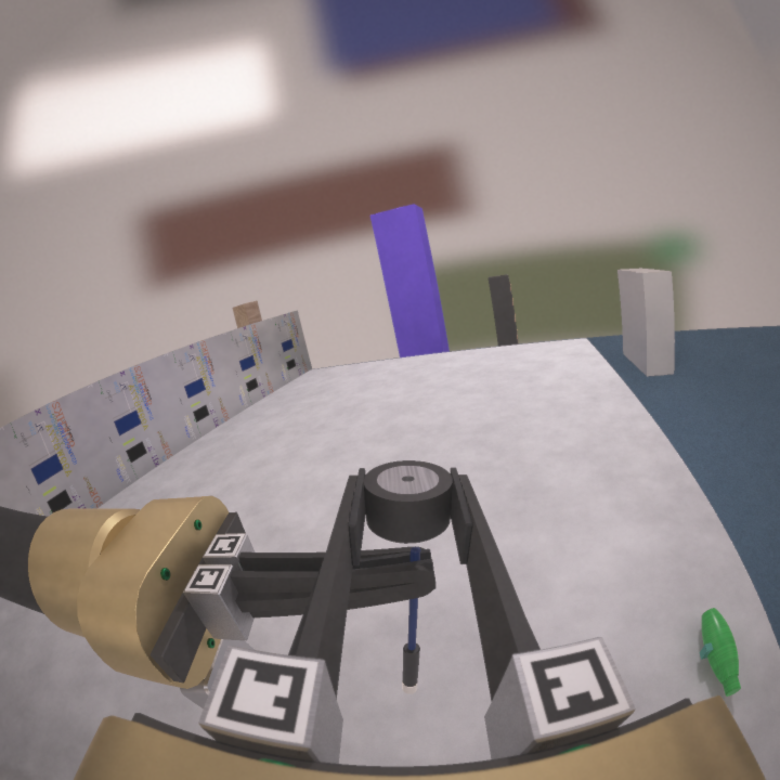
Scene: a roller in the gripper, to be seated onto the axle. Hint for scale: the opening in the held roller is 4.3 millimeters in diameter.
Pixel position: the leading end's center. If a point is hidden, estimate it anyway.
(408, 519)

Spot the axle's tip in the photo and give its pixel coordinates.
(415, 548)

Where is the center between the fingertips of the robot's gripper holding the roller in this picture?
(407, 486)

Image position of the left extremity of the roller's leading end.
(366, 519)

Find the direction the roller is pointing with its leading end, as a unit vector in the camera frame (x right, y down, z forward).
[0.02, 0.97, 0.25]

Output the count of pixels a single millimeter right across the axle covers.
2.7

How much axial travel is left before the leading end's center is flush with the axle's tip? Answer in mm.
13 mm

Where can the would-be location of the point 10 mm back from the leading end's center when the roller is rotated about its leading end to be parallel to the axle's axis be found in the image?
(408, 495)

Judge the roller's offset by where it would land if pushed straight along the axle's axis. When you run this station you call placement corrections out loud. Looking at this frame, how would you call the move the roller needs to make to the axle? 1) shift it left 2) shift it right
2

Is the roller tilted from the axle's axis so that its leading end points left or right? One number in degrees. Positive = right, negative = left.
1

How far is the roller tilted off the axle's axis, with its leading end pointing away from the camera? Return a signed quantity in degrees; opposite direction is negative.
-1

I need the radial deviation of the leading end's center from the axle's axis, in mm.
3
